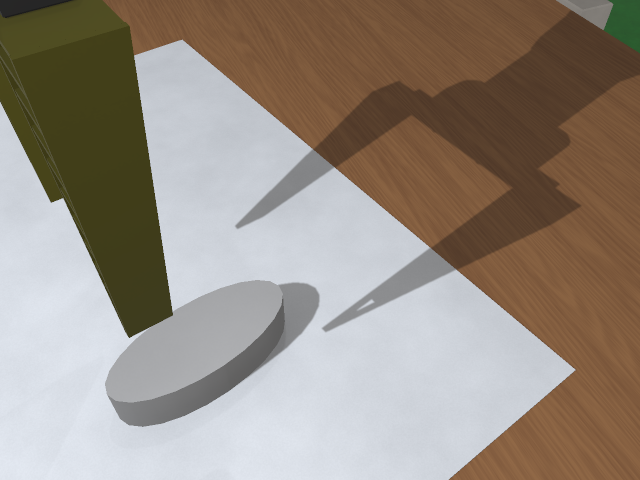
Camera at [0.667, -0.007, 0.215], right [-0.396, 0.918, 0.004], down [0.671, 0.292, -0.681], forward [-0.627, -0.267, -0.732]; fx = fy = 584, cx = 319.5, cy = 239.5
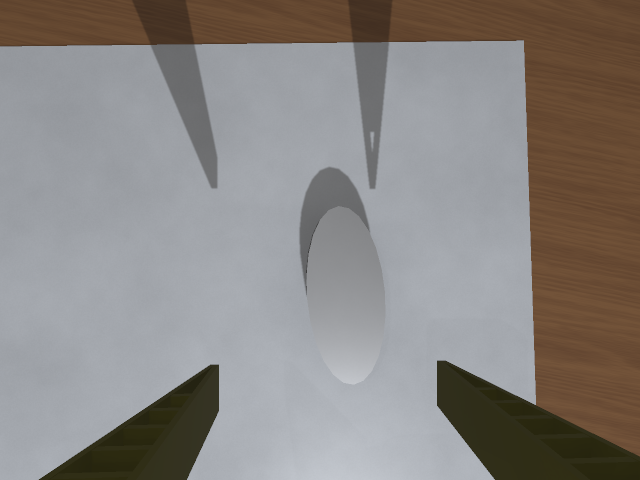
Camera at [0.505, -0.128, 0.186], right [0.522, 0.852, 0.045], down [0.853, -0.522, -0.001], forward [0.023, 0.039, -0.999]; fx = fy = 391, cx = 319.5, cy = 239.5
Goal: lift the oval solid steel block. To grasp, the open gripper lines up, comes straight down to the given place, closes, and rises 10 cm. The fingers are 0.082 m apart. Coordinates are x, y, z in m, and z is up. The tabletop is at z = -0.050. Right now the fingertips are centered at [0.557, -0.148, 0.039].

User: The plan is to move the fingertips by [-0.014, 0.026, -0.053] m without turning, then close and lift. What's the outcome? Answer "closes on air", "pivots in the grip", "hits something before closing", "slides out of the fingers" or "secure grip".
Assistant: closes on air

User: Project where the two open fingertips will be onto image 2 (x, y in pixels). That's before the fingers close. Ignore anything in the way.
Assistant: [271, 296] and [430, 295]
